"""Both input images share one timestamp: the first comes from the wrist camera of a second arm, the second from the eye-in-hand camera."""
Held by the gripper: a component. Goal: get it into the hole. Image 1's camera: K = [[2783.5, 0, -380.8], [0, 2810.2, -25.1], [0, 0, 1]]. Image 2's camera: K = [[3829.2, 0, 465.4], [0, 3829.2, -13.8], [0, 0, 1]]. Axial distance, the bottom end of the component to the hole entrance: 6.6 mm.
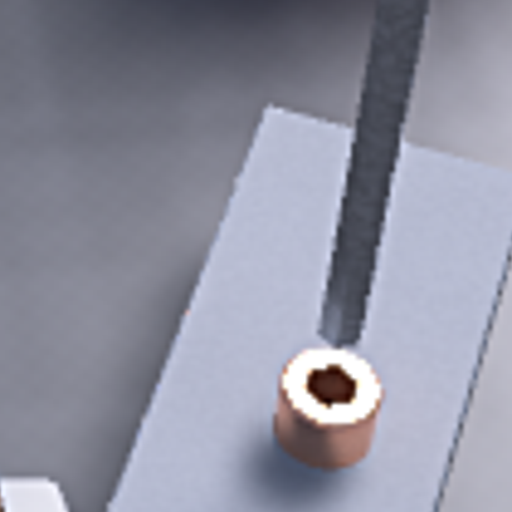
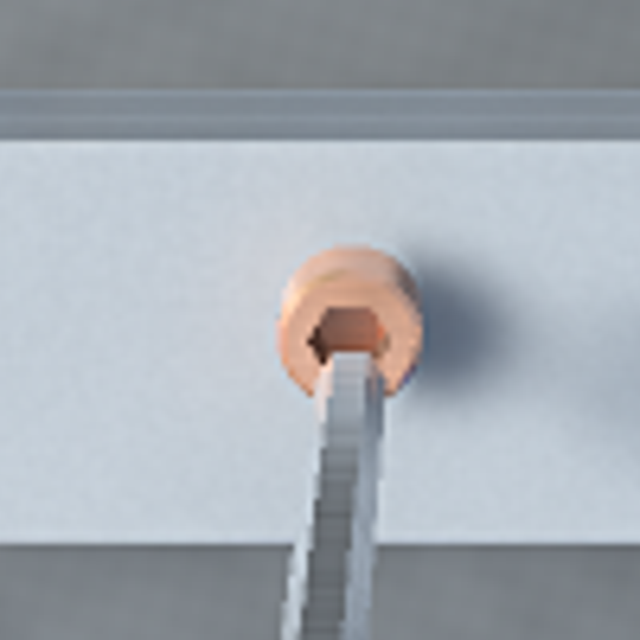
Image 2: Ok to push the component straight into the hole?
Yes. It's lined up and straight, so push it straight in.
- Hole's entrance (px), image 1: (331, 386)
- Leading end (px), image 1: (340, 333)
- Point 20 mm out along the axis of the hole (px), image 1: (365, 209)
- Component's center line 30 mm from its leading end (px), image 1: (396, 44)
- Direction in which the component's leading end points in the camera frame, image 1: [0.05, 0.72, 0.69]
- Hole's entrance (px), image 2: (349, 341)
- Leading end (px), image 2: (351, 378)
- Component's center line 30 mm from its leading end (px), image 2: (330, 583)
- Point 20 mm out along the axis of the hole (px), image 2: (337, 461)
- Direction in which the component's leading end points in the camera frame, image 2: [0.00, -0.19, 0.98]
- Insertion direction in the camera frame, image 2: [0.00, -0.19, 0.98]
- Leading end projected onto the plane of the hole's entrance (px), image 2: (355, 341)
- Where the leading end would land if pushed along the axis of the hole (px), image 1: (330, 388)

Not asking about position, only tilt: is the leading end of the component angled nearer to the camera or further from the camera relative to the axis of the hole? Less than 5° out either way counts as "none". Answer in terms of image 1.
none

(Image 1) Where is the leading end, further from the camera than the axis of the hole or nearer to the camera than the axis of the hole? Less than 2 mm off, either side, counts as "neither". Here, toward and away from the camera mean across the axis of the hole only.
neither

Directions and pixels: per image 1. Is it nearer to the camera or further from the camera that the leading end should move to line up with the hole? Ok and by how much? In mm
Further, 0.3 mm
